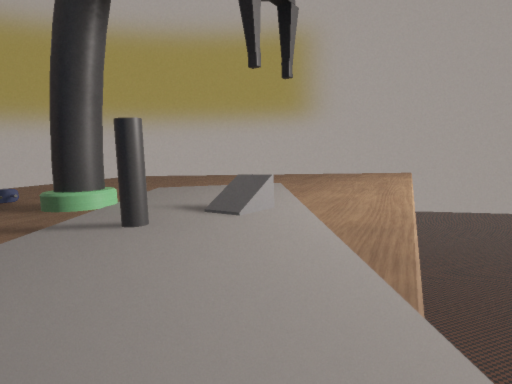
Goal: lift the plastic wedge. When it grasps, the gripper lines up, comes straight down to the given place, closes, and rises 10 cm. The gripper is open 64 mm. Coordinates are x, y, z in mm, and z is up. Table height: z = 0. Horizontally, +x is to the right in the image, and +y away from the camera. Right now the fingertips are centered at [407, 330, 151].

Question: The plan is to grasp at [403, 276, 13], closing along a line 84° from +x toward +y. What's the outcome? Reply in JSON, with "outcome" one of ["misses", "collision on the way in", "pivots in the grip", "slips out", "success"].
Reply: {"outcome": "slips out"}
